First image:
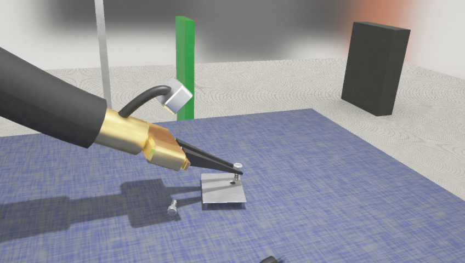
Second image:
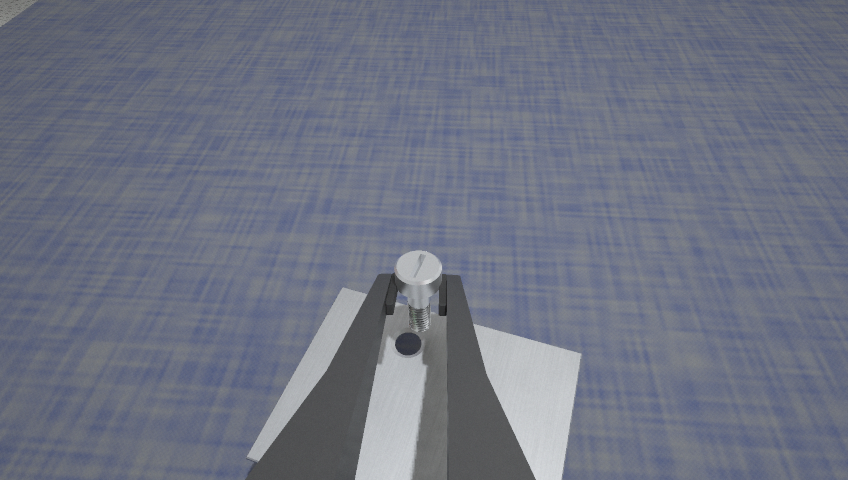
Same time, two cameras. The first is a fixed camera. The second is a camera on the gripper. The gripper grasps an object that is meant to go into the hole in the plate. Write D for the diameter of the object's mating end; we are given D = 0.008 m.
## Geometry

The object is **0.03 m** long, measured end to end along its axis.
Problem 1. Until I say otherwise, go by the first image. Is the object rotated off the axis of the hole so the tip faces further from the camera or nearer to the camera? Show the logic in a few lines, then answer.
If it were straight, the object would be seen about 60° from end-on
It's seen about 61° from end-on
Its tail end leans 61 - 60 = 1° further from the camera, so its tip points nearer to the camera
Answer: nearer

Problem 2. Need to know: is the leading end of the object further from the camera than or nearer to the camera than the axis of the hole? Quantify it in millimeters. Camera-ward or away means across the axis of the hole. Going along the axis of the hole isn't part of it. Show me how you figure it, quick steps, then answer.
The first image: tip at (236, 180), hole at (232, 182)
The second image: tip at (419, 323), hole at (408, 342)
Let g be the gap along the axis, d the offset away from the first image's camera, and s the offset to the right in the first image
s ≈ 5.6 mm
In the first image it looks 4.0 mm out along the axis: 0.86 g + 0.51 d = 4.0
In the second image it looks 4.7 mm across the axis (right is positive): -0.84 d + 0.54 s = 4.7
Solving: g = 5.8 mm, d = -2.0 mm
Answer: nearer, 2.0 mm

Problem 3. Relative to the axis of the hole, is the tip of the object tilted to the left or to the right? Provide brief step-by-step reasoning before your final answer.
Tip at (236, 180)
20 mm back along its center line: (237, 170)
If it were straight, that would be at (236, 170)
The difference has a component of 0.8 px to the right
At about 0.59 px/mm, that's 0.8 / 0.59 = 1.4 mm
Its tail end leans asin(1.4 / 20) = 4° that way, so its tip points to the left
Answer: left
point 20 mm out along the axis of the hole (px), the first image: (233, 172)
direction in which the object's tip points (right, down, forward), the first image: [-0.11, 0.93, 0.36]
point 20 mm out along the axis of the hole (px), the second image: (405, 310)
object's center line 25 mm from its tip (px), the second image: (418, 276)
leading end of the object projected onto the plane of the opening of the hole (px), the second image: (420, 332)
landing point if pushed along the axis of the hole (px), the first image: (235, 183)

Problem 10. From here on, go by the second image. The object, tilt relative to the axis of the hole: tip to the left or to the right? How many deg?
left, 1 degree
